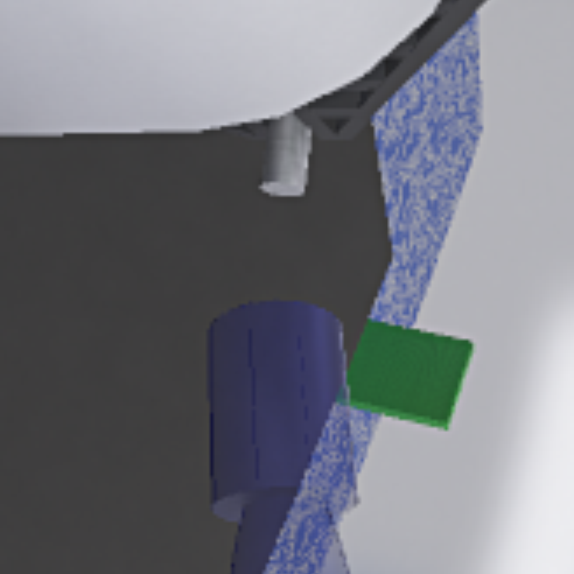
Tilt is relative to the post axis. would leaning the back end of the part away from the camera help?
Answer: yes
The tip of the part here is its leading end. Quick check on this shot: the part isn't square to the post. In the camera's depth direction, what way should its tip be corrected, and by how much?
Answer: Toward the camera, 20°
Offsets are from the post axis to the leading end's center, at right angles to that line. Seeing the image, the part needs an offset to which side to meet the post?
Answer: The left
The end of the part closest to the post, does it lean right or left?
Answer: It leans left.
